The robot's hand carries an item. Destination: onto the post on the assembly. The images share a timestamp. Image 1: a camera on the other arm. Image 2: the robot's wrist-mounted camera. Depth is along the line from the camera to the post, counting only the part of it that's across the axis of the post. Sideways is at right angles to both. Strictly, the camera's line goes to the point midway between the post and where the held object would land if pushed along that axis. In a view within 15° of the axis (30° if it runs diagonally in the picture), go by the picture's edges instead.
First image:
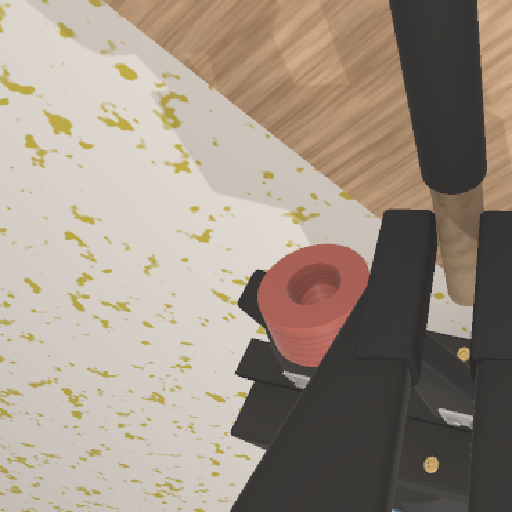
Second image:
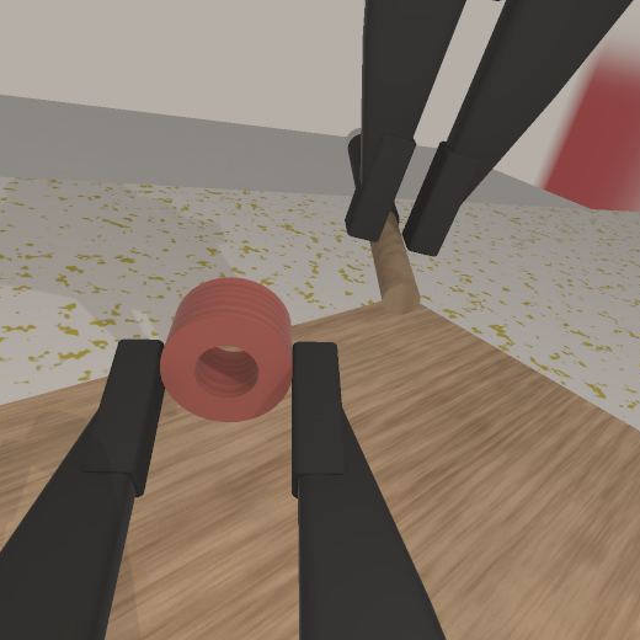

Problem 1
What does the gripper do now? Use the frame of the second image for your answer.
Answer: Tilt the item's back end 7° further from the camera, pivoting on its leading end. Shift the item 36 mm to the right and 4 mm further from the camera. Then push it straight on.
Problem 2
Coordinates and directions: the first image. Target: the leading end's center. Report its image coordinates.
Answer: [314, 283]
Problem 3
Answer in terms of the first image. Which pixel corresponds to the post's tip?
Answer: [468, 287]
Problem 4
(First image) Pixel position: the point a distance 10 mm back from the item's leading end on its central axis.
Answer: [323, 309]
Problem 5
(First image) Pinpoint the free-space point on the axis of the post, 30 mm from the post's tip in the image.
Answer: [476, 351]
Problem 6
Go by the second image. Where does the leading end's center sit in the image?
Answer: [233, 328]
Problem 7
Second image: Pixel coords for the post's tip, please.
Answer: [401, 300]
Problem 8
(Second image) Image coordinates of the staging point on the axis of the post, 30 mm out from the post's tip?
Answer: [427, 399]
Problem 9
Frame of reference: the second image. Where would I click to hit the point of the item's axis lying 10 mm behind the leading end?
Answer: [228, 357]
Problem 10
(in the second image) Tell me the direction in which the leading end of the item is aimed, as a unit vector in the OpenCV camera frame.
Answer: [-0.02, -0.49, 0.87]
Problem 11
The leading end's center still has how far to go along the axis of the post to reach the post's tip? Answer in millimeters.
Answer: 12 mm
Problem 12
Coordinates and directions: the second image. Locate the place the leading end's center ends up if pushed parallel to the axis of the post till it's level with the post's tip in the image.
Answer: [238, 293]
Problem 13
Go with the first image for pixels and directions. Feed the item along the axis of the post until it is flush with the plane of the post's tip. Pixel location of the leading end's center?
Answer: [299, 253]
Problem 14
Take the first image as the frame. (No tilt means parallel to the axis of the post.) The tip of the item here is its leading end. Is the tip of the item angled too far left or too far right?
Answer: Too far right
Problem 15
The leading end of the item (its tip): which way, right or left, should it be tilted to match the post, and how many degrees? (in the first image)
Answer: Left, 3°
